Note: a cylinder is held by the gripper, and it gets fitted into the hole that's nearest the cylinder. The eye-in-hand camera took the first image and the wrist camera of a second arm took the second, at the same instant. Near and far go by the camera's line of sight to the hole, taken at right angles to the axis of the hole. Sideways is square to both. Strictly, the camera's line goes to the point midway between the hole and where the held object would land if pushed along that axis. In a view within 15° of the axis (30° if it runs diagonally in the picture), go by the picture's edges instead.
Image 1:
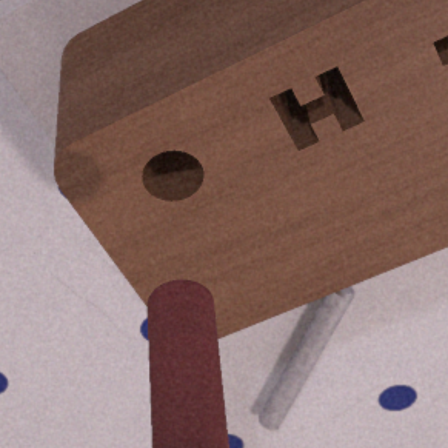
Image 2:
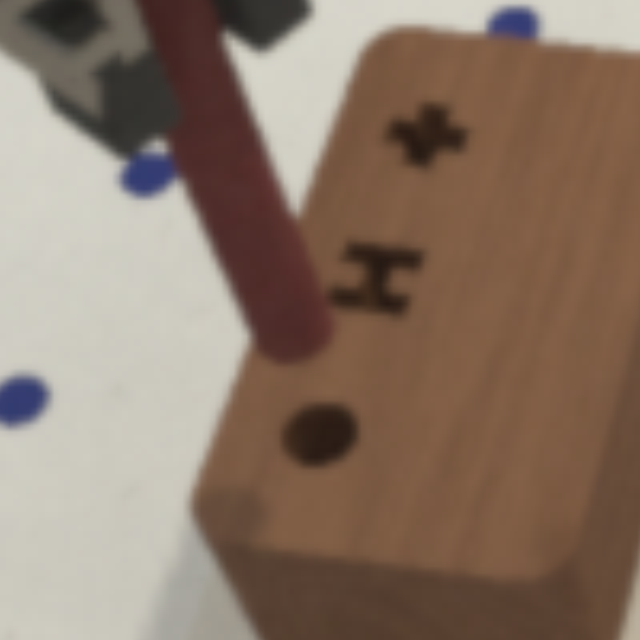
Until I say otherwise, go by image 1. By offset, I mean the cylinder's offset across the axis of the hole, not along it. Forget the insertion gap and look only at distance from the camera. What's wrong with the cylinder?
Too far from the camera.

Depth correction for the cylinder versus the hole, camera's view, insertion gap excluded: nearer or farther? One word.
nearer
